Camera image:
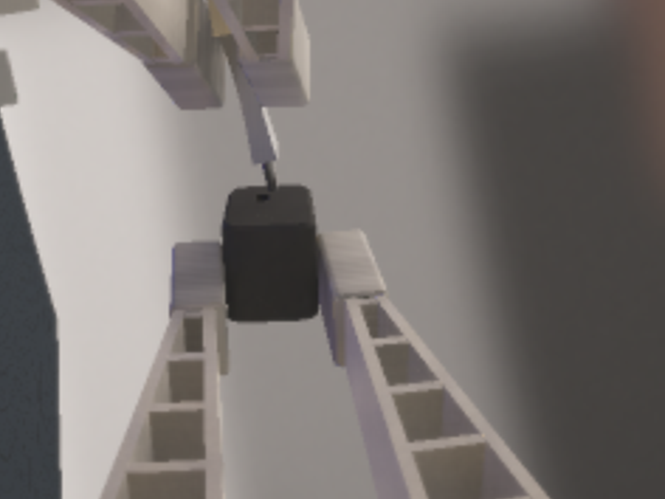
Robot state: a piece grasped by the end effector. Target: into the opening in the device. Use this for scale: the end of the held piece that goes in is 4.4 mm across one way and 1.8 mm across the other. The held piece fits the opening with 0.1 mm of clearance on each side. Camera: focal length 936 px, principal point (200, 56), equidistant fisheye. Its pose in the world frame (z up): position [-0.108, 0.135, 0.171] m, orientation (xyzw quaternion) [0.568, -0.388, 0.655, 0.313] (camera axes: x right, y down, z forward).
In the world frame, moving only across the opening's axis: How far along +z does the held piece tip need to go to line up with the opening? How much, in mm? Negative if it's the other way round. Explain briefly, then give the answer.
Move right ≈ -2.0 mm, along [-0.15, 0.05, 0.99]
Move to the far side ≈ -0.2 mm, along [0.56, -0.82, 0.13]
z: -2.0 × 0.99 + -0.2 × 0.13 = -2.0 mm
Final answer: -2.0
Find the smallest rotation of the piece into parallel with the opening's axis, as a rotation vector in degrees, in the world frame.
[8, -10, -14]
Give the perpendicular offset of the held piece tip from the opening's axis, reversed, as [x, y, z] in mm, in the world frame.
[0.2, 0.1, -2.0]
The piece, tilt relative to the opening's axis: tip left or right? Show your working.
Tip at (273, 185)
20 mm back along its center line: (247, 82)
If it were straight, that would be at (268, 72)
The difference has a component of 21.5 px left
At about 5.88 px/mm, that's 21.5 / 5.88 = 3.7 mm
Its tail end leans asin(3.7 / 20) = 11° that way, so its tip points right
Final answer: right
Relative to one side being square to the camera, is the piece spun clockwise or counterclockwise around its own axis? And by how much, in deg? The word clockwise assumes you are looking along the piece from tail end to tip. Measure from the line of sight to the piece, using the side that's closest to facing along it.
Hard to tell from this view: probably between 41° clockwise and 12° counterclockwise. A closer look or another angle would help.
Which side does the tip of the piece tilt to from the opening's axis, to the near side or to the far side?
far side
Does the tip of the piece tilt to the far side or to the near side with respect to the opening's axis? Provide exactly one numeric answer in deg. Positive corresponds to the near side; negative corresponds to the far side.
-16
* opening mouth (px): (262, 197)
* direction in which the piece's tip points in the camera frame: [0.25, 0.91, 0.32]
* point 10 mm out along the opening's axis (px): (259, 141)
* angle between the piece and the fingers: 49°
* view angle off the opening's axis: 77°
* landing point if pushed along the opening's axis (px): (273, 196)
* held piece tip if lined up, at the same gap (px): (261, 186)
